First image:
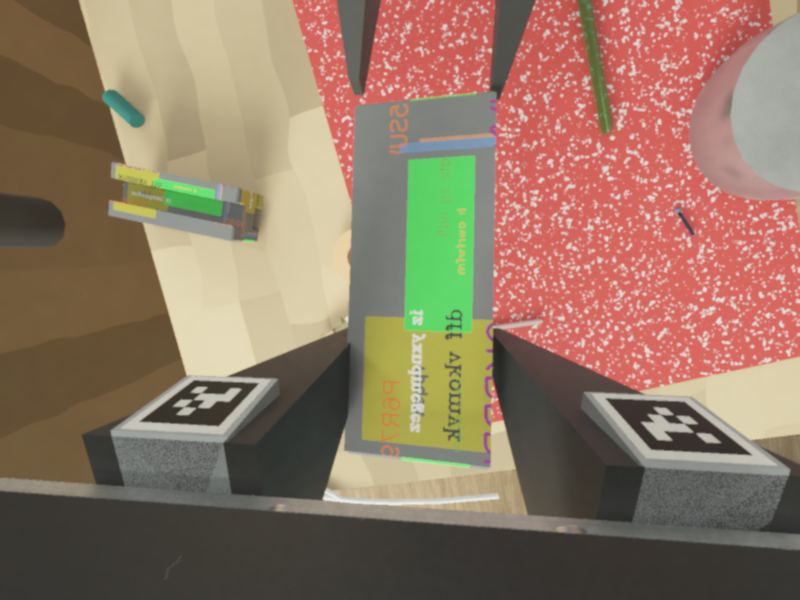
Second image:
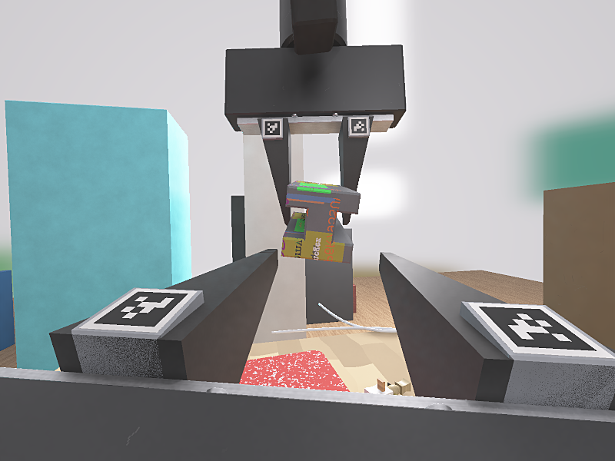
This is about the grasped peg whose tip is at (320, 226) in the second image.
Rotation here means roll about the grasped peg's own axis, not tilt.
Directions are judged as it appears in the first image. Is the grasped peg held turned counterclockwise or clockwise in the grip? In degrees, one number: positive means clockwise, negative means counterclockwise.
-7
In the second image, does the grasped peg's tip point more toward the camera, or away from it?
toward
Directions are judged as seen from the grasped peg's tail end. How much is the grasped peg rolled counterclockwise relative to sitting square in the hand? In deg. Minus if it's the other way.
7
